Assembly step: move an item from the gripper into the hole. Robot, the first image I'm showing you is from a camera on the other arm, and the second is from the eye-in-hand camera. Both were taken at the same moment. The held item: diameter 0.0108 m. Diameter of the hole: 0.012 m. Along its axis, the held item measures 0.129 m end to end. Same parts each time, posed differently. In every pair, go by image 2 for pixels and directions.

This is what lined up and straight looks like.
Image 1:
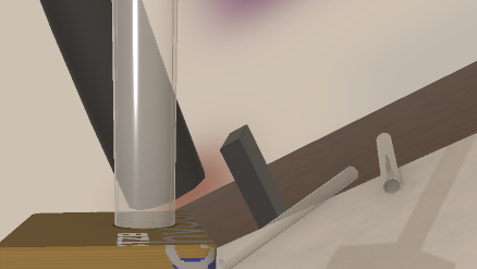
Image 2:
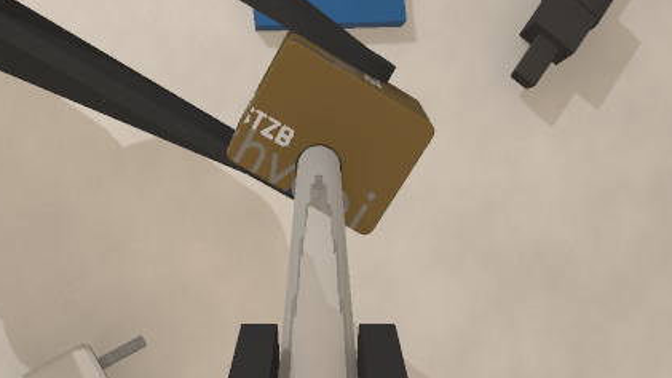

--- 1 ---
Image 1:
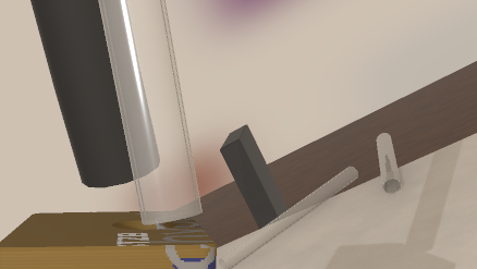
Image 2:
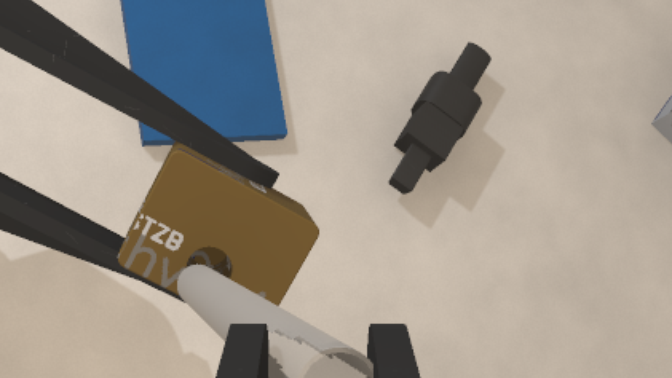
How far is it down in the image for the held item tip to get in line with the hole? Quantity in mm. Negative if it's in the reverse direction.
-3.9

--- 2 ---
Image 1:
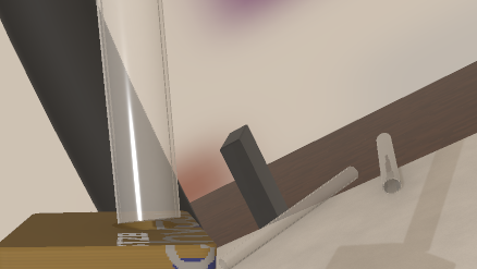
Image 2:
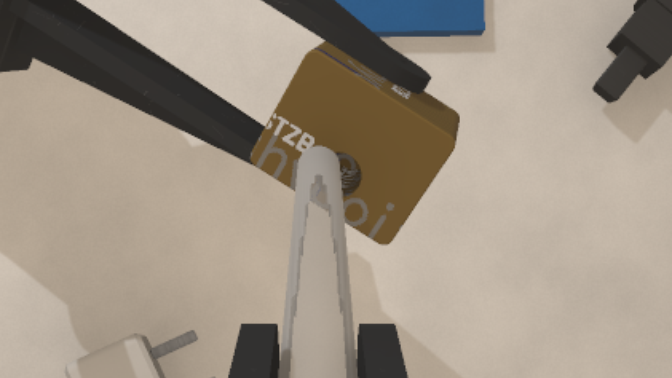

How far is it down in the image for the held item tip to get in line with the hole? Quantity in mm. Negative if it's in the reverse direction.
2.2

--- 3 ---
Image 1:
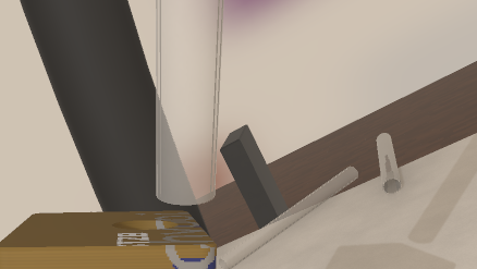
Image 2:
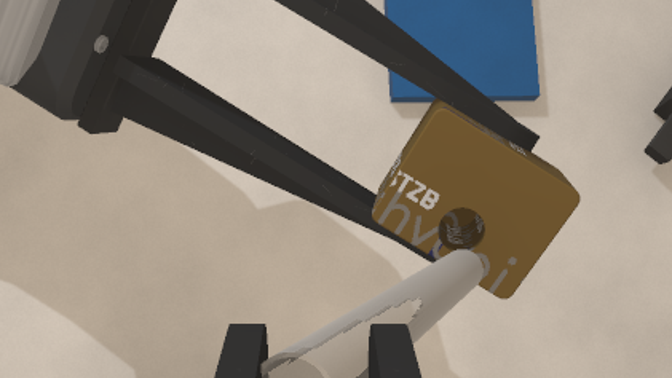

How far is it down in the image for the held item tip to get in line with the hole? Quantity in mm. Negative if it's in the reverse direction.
-9.4
